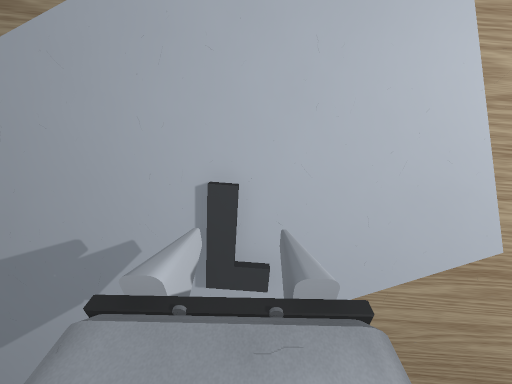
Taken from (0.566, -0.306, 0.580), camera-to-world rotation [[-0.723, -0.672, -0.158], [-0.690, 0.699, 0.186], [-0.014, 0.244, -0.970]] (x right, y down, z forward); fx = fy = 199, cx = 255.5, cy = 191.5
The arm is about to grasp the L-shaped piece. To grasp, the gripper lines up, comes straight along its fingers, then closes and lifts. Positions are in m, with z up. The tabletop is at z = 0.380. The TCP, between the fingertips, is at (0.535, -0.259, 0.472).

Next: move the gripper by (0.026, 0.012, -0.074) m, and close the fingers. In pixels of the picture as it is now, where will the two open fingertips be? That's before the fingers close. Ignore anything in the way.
(194, 191) and (244, 192)

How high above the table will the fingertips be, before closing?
0.018 m

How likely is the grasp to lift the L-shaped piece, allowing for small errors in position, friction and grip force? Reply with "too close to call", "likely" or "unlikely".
unlikely
